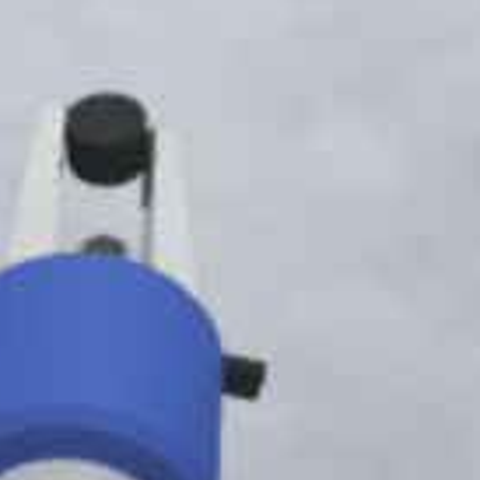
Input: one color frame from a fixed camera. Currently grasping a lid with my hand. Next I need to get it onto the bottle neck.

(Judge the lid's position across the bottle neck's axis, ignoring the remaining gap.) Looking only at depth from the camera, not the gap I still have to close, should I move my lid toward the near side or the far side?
Toward the near side.
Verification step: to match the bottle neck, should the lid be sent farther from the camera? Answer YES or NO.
NO
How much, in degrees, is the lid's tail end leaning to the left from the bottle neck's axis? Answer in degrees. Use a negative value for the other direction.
+3
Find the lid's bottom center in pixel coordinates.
[107, 160]
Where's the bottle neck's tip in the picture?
[104, 250]
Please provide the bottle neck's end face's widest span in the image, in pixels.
55 px
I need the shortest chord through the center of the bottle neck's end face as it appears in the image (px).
37 px
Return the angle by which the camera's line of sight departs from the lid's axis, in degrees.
49°
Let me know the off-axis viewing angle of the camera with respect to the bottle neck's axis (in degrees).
47°
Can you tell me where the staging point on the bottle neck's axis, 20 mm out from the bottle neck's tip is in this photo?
[105, 199]
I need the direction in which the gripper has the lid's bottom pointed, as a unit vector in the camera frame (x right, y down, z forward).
[0.07, 0.72, 0.69]
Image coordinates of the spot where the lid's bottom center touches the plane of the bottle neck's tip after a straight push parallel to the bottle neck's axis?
[104, 237]
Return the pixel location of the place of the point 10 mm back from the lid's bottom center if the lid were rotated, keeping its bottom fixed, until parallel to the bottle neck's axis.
[108, 133]
